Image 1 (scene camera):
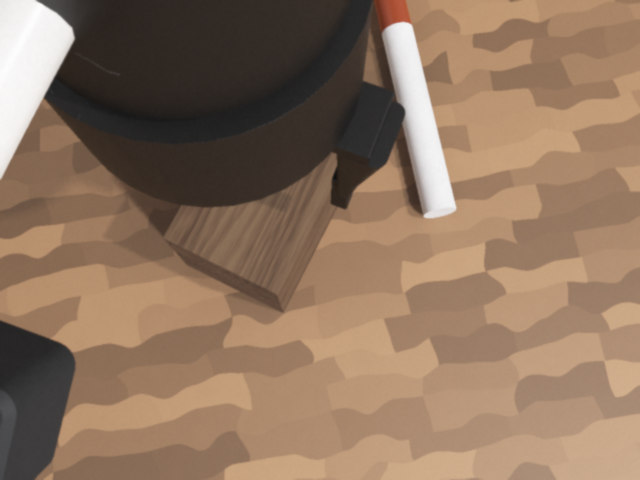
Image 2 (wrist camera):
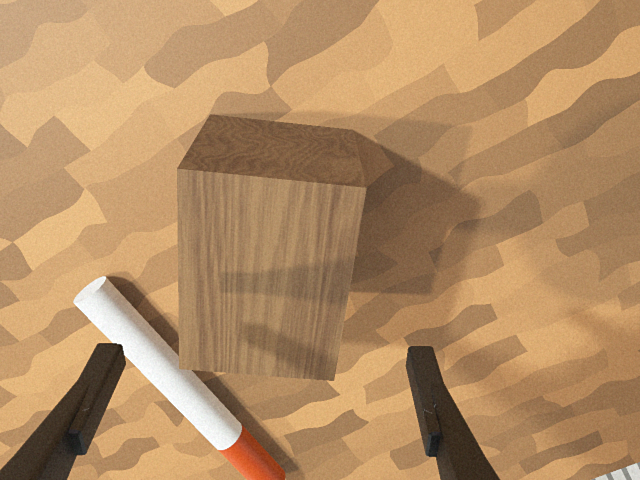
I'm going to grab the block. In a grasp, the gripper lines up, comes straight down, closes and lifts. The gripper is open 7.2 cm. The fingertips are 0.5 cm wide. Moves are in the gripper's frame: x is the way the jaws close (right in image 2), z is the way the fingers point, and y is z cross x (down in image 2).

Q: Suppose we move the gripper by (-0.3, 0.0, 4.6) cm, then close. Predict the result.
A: It's held firmly, and lifts cleanly.

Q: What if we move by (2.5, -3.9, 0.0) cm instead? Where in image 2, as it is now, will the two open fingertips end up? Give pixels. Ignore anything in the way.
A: (214, 216) and (536, 221)
